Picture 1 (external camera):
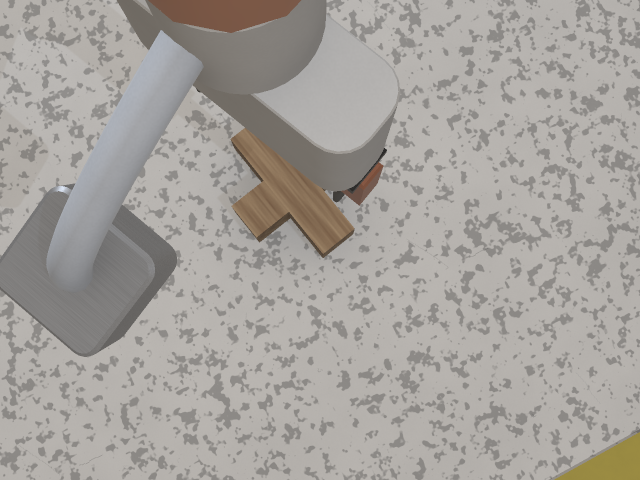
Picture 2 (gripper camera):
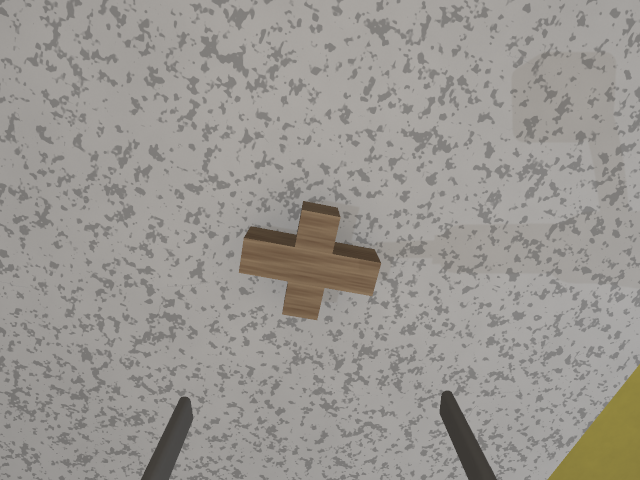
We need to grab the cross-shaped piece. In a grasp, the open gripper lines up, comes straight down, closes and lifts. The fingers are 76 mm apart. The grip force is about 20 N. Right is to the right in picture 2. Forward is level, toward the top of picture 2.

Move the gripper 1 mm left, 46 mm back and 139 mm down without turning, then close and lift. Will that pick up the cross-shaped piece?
No.
